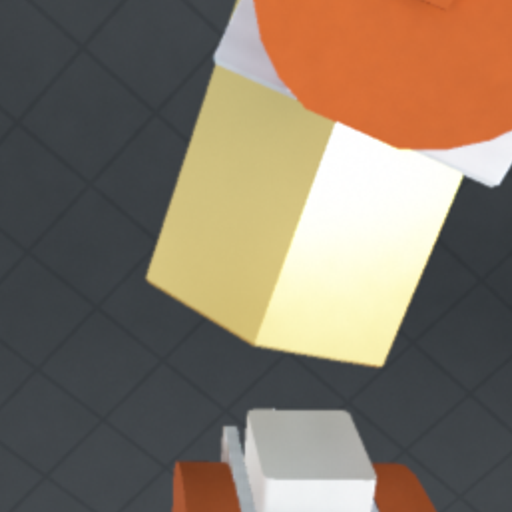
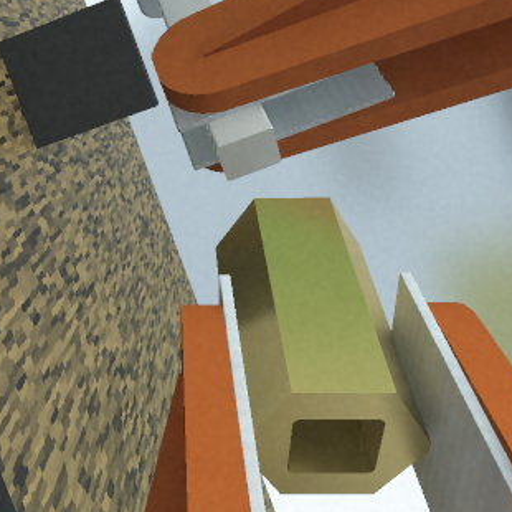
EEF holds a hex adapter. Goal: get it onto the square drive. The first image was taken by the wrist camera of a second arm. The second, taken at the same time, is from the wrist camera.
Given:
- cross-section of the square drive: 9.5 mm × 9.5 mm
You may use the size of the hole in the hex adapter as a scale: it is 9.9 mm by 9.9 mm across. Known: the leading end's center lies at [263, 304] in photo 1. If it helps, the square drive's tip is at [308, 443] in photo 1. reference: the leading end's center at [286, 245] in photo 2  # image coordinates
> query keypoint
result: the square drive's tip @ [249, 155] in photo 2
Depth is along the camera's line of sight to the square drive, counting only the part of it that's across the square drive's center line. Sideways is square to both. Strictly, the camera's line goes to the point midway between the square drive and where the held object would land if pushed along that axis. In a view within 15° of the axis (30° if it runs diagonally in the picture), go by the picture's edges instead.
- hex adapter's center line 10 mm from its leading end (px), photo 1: [305, 192]
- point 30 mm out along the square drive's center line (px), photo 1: [344, 122]
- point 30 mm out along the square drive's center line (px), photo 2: [325, 327]
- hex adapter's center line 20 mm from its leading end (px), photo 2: [313, 356]
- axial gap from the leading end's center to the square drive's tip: 14 mm
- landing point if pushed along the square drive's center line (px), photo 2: [255, 172]
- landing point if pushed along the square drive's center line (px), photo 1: [252, 443]
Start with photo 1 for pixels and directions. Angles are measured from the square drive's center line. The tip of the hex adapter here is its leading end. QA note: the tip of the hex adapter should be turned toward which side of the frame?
Right
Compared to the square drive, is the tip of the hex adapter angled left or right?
Left.
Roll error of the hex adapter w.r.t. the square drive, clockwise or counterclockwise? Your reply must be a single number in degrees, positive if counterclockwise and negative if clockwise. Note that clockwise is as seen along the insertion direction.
-16
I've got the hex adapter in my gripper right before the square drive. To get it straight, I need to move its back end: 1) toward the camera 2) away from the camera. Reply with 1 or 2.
1
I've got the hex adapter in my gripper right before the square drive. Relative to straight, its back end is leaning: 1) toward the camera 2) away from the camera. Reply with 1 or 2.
2
